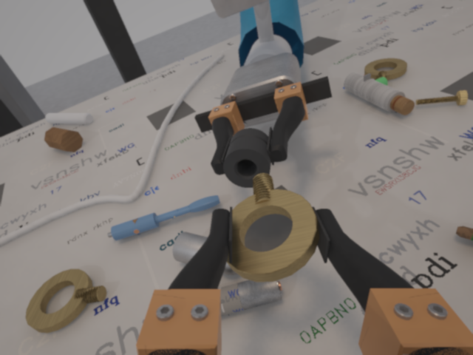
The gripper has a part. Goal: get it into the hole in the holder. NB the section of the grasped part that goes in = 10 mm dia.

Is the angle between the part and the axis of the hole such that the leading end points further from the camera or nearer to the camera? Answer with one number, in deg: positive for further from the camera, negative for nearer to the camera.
-5.8
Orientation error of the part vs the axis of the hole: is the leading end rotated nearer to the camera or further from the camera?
nearer
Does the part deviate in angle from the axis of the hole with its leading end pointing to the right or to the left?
left
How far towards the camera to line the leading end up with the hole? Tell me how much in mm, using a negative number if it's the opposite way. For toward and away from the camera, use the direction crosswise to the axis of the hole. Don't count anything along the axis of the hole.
-1.2
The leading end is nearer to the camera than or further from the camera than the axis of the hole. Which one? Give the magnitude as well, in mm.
nearer, 1.2 mm
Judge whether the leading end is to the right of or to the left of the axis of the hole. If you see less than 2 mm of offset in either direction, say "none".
right
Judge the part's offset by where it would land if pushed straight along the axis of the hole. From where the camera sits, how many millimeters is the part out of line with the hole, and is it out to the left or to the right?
8.9 mm, to the right
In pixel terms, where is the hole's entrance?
(246, 169)
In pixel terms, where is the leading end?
(262, 180)
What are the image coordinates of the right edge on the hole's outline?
(256, 171)
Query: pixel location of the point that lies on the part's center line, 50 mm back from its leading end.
(271, 274)
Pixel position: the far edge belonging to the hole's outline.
(245, 177)
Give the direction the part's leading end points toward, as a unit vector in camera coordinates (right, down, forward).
[-0.01, -0.68, 0.74]
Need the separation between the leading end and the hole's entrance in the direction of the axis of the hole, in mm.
8.4 mm
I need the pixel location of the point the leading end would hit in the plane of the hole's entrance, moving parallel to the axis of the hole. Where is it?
(264, 170)
